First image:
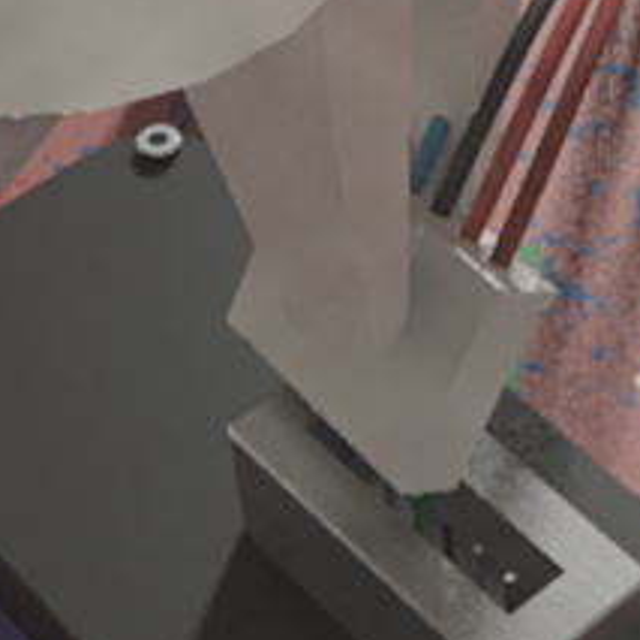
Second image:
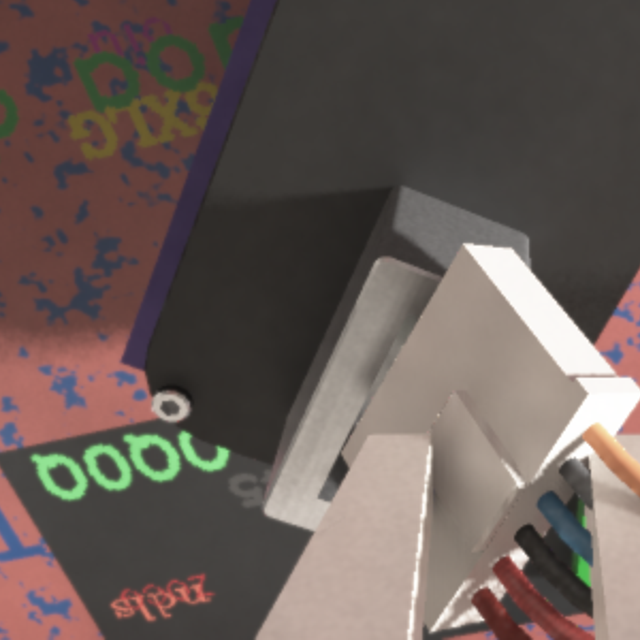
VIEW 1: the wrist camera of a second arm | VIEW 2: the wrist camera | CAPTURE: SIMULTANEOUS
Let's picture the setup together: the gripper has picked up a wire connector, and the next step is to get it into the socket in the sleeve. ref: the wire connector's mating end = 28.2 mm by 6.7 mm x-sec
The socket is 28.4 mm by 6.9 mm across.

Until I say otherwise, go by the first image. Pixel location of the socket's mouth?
x=431, y=497
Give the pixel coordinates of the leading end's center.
x=336, y=404
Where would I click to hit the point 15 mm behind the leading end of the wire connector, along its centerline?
x=396, y=266
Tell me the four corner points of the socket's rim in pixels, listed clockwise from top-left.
x=302, y=427, x=359, y=388, x=566, y=571, x=509, y=616
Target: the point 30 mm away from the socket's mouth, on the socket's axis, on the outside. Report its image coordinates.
x=419, y=277
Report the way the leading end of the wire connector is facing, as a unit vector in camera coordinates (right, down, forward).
[-0.38, 0.84, 0.39]
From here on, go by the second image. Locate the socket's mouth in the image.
x=389, y=420
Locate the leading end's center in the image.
x=423, y=351
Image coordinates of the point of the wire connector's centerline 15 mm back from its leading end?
x=496, y=458
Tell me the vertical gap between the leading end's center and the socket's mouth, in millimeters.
2.8
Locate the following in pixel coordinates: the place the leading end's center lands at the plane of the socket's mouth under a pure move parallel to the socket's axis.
x=425, y=335
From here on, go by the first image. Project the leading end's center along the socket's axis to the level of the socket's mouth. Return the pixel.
x=338, y=423
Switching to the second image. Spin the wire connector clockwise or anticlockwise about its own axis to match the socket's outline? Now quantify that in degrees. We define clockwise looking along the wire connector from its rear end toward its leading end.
5° anticlockwise
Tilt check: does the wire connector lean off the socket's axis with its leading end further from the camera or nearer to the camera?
nearer
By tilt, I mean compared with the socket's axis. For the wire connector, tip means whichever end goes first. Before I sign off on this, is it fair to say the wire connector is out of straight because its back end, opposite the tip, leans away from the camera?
Yes
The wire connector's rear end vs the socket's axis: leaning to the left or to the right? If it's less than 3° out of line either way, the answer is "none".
right
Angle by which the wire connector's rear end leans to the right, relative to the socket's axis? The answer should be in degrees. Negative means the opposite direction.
33
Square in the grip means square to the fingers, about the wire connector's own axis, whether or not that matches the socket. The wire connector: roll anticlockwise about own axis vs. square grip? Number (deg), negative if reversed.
-34
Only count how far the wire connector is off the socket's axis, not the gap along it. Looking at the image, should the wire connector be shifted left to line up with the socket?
Yes
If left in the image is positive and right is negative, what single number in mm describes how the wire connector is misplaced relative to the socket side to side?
-2.6 mm
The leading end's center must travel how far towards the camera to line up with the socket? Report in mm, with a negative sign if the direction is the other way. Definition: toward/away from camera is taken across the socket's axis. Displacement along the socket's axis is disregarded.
-12.1
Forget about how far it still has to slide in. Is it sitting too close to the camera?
Yes
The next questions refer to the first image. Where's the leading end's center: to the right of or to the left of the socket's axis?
left
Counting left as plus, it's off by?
8.0 mm
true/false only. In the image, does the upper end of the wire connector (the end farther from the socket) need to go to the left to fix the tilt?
true
